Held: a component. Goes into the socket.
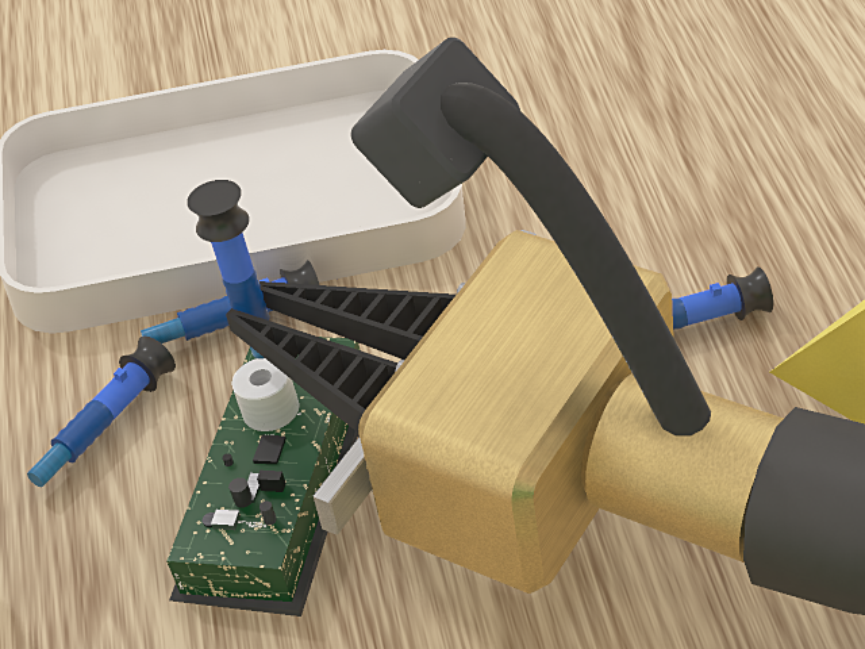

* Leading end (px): [262, 351]
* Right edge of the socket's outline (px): [271, 373]
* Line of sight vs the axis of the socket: 46.8°
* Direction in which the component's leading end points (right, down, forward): [0.16, 0.72, 0.68]
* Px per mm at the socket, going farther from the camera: 2.1
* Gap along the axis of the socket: 7.7 mm
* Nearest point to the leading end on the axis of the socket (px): [254, 360]
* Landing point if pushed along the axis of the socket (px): [268, 368]
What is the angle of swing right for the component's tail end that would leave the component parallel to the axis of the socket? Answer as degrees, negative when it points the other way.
-0.2
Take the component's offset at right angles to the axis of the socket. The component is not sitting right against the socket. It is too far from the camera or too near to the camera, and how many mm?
Too far from the camera, by 3.0 mm.
